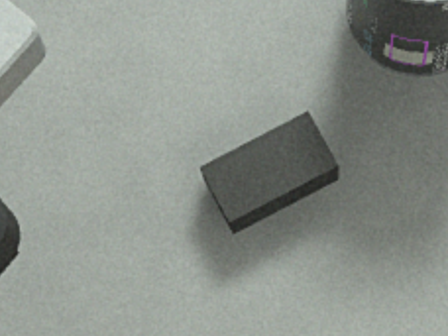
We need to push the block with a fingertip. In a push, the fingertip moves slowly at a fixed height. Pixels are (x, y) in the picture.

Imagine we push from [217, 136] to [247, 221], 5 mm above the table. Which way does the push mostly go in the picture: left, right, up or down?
down

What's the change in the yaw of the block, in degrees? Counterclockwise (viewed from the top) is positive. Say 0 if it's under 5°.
60
